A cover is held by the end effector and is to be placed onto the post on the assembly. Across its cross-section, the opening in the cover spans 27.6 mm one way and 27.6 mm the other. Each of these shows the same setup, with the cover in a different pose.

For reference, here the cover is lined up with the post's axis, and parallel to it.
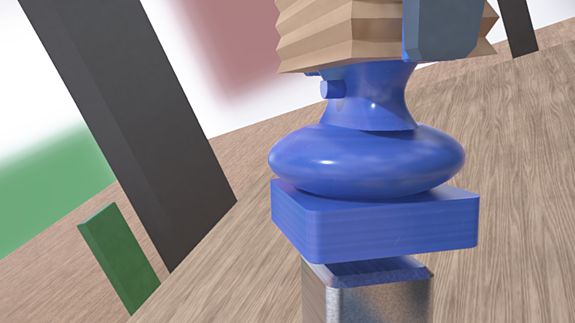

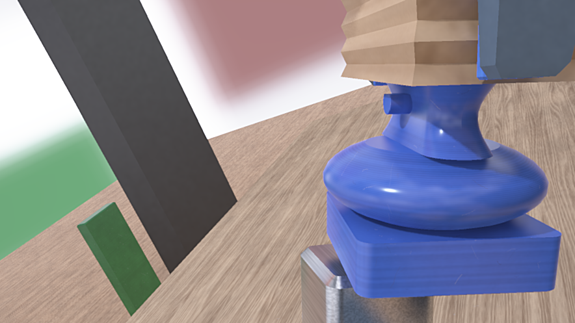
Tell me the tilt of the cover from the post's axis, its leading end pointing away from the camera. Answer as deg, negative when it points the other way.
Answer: 3
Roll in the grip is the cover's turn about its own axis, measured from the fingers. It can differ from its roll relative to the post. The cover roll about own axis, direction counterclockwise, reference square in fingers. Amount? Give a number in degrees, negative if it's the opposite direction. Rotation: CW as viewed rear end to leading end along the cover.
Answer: 0
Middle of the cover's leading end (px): (423, 255)
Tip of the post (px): (362, 255)
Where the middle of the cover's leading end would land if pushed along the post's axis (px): (422, 267)

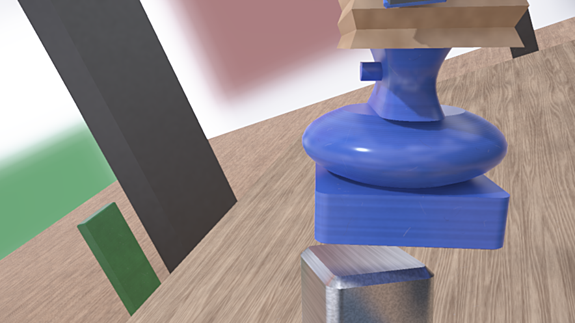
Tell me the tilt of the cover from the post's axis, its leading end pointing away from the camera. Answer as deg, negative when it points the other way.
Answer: 5
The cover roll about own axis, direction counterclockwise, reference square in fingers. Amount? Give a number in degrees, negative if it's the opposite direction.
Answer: 8
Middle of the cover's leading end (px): (394, 215)
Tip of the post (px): (362, 255)
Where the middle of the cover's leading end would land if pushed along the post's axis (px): (393, 254)

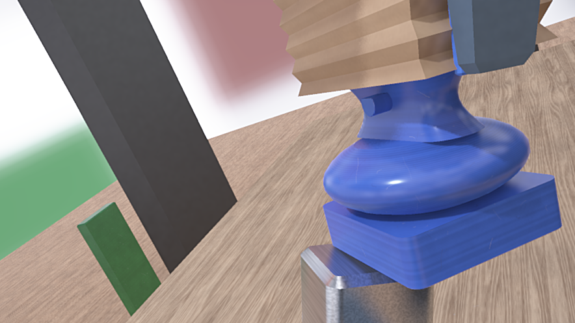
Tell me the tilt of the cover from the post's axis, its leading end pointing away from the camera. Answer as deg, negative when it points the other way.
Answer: 5
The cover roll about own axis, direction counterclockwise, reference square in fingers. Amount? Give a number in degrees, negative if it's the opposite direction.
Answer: 7
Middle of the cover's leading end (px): (434, 236)
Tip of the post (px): (362, 255)
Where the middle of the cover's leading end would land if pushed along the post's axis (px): (434, 257)

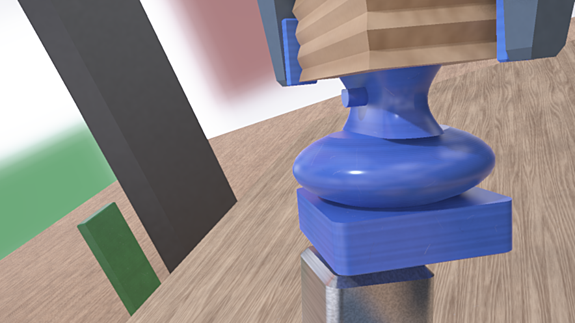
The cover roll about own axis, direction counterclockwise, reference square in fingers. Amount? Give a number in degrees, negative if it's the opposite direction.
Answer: -25
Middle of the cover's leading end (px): (392, 237)
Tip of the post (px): (362, 255)
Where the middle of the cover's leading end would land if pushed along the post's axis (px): (392, 256)

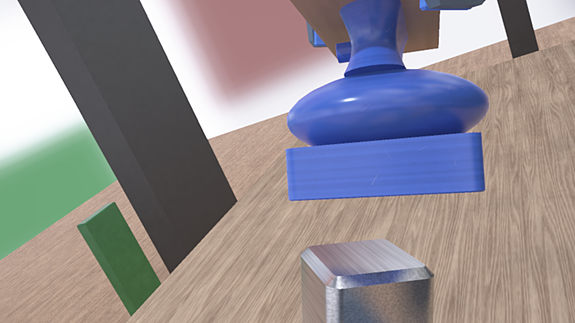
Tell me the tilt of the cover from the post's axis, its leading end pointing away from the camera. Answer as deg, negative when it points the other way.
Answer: -11
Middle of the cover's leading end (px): (387, 193)
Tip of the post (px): (362, 255)
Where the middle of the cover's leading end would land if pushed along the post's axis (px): (387, 259)

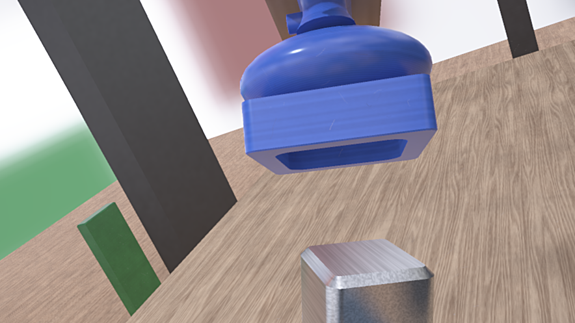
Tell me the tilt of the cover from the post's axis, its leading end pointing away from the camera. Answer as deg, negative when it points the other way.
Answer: -17
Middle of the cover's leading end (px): (341, 156)
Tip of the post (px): (362, 255)
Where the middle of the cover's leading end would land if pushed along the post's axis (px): (342, 258)

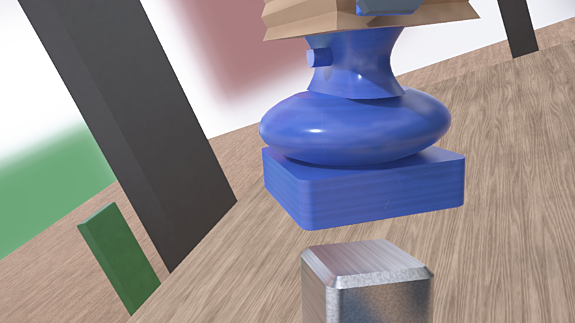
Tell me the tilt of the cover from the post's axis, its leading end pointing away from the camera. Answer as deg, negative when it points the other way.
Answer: 5
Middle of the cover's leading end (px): (353, 194)
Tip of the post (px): (362, 255)
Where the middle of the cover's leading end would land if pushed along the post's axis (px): (353, 248)
